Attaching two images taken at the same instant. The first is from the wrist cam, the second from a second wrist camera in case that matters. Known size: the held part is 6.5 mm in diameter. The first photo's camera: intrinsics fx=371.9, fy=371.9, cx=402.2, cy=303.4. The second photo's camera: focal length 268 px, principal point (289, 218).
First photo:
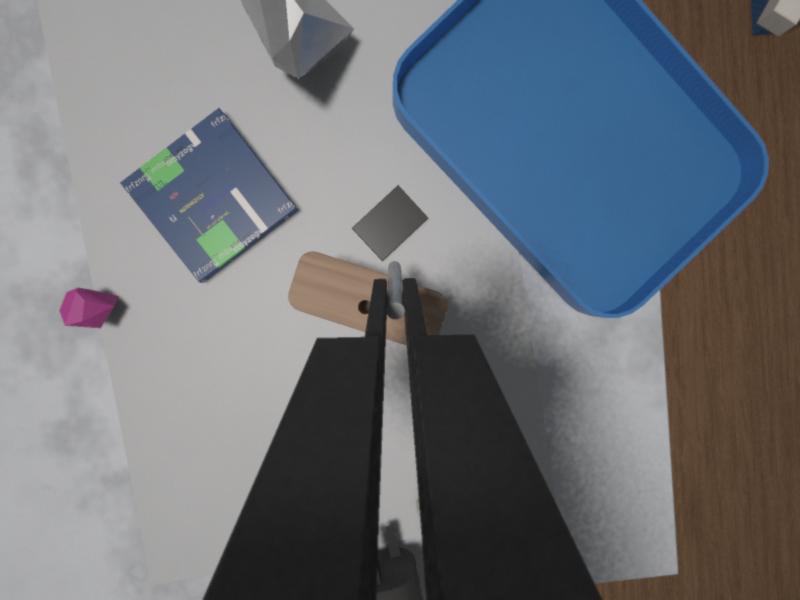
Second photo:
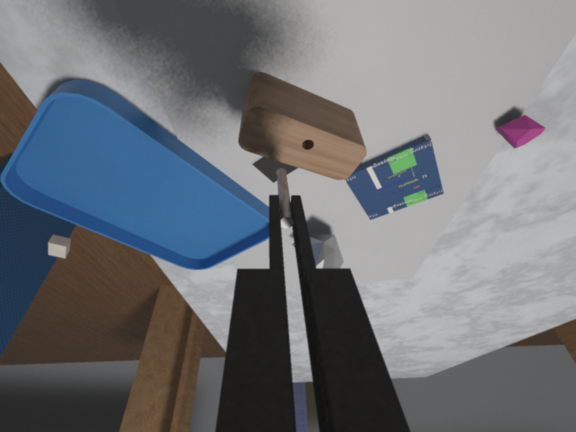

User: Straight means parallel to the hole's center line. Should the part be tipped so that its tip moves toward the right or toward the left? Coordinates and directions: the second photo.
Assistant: Its tip should move toward the right.

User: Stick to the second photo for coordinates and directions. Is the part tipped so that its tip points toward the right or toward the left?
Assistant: Its tip points toward the left.

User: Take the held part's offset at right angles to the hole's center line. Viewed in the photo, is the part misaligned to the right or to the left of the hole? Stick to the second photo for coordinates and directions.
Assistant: Left

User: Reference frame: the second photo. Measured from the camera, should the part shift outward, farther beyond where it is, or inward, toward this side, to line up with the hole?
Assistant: Inward

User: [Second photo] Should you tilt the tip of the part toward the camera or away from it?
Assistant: toward

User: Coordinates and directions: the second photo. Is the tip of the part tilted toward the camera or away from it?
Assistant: away
